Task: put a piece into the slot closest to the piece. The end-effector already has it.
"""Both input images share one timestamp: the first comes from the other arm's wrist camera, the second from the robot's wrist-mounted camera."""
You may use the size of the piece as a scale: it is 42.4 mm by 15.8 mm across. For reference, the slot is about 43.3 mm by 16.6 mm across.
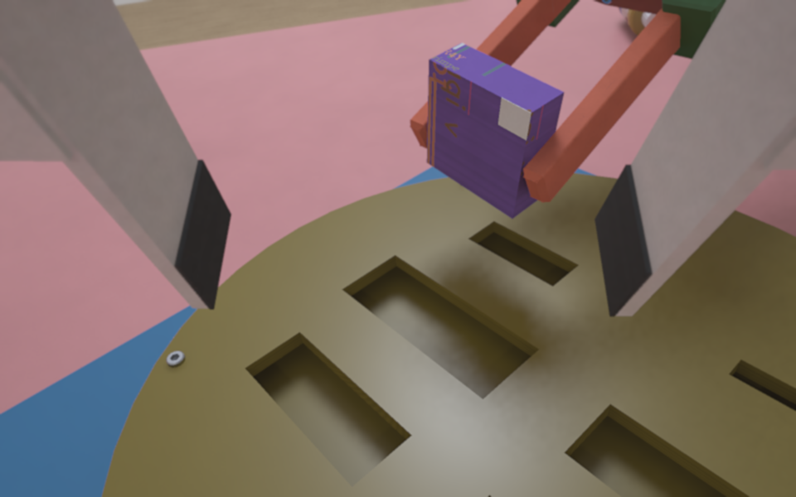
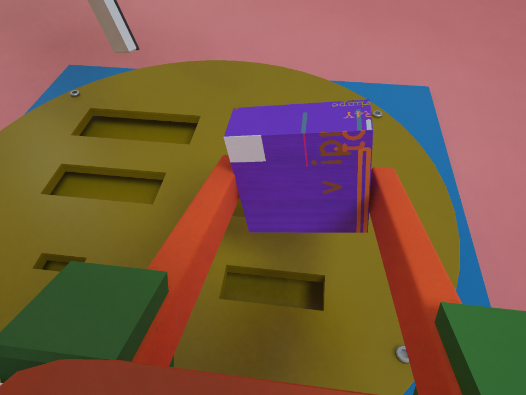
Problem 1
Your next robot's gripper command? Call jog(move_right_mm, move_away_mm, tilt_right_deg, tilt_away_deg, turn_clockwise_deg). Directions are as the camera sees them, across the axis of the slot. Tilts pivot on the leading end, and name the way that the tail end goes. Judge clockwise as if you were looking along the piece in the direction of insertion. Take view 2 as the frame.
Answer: jog(-11.8, -10.7, 8, -3, 0)

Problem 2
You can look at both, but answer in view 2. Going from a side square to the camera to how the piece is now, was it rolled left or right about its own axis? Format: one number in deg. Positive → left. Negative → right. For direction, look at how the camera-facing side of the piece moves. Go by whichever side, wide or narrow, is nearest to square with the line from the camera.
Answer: 7
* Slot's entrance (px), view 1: [521, 251]
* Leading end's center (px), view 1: [481, 179]
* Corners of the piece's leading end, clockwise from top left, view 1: [426, 163], [455, 145], [541, 197], [512, 219]
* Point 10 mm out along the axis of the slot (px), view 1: [522, 232]
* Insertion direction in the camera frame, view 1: [0.09, 0.76, 0.64]
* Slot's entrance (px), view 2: [273, 286]
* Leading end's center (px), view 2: [307, 216]
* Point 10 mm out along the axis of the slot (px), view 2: [273, 274]
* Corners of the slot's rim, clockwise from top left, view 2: [226, 264], [324, 275], [324, 310], [218, 298]
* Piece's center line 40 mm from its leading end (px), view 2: [298, 126]
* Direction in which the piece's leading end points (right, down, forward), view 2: [0.15, 0.71, 0.69]
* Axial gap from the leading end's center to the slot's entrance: 35.0 mm
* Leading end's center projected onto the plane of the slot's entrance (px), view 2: [301, 267]
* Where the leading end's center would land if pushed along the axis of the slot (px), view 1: [481, 252]
